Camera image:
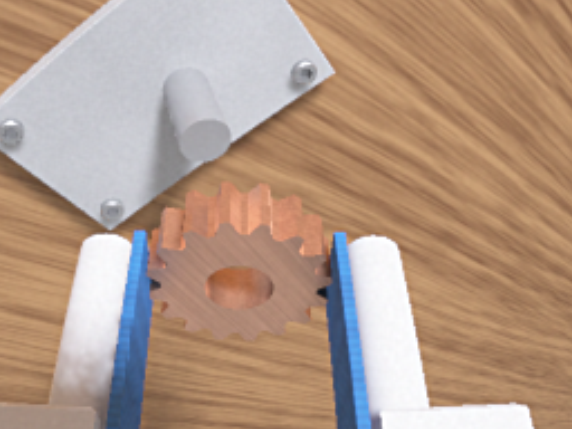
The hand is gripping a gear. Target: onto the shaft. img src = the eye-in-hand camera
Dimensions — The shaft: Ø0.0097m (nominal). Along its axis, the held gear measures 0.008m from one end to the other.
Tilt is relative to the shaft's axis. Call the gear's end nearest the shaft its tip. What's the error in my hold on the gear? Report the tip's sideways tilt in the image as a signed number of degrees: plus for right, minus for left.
14.7°
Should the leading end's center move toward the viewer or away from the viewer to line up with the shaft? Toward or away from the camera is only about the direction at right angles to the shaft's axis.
toward
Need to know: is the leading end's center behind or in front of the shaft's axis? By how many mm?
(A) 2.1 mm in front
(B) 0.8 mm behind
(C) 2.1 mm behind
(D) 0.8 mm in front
C
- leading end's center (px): (239, 248)
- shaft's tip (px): (205, 141)
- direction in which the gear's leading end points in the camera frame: [0.00, -0.78, 0.63]
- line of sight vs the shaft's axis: 38.3°
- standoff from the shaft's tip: 25.3 mm
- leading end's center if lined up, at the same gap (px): (241, 238)
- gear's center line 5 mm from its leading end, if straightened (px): (247, 271)
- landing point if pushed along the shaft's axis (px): (204, 151)
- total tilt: 15.0°
